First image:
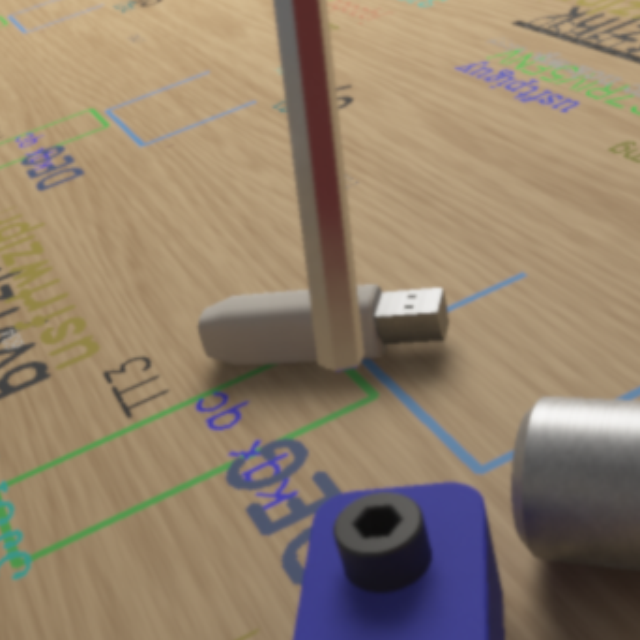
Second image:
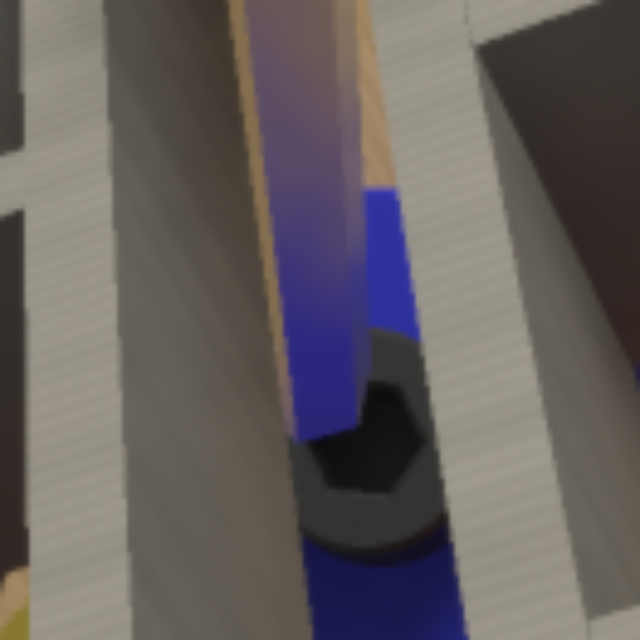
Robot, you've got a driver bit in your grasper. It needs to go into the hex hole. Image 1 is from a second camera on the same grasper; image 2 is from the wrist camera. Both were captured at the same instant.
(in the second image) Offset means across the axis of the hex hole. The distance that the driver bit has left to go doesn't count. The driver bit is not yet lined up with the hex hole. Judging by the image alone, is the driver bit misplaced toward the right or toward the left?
Toward the right
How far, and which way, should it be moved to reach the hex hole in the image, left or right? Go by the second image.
0.9 mm left
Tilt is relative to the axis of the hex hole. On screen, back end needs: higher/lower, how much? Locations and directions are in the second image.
Lower, 7°
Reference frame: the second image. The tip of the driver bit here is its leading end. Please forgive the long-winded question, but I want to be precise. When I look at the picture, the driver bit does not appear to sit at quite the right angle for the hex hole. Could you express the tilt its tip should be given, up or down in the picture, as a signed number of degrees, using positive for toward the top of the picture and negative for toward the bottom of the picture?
+7°
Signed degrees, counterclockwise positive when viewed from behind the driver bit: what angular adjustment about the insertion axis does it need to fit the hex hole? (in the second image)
-23
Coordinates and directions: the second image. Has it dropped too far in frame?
Yes
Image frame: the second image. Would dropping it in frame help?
No
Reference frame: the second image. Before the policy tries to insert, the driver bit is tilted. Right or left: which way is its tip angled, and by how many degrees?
Left, 7 degrees
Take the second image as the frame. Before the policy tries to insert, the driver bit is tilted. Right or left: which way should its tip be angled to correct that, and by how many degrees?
Right, 7 degrees
